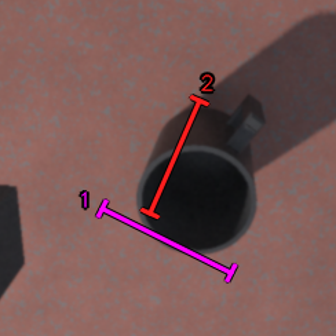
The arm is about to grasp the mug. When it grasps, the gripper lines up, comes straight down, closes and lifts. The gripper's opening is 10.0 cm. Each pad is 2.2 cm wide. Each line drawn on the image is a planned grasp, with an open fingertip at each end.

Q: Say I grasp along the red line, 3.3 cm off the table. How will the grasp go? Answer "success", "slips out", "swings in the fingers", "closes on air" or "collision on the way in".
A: success
